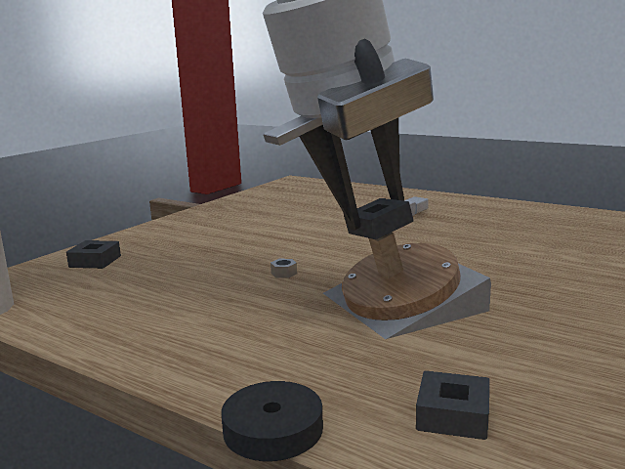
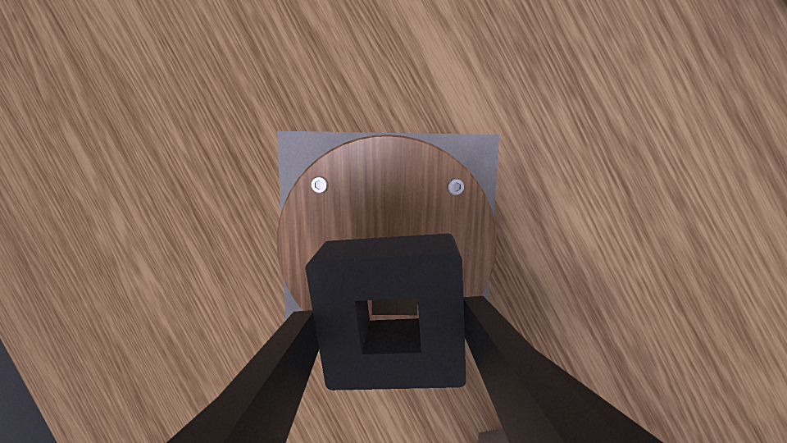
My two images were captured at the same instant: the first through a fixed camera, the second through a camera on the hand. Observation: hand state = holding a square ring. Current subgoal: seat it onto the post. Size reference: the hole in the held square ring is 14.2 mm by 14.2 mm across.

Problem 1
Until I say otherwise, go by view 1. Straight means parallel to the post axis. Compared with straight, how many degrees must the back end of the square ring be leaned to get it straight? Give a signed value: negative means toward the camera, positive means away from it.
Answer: -7°
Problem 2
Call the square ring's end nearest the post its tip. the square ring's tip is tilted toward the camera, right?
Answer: yes
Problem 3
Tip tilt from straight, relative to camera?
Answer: 7° toward the camera.
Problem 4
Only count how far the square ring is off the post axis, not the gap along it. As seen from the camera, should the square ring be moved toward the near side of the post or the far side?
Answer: far
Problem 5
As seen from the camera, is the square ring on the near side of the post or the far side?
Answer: near
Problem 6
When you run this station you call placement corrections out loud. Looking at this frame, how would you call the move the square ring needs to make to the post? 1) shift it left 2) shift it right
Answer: 1
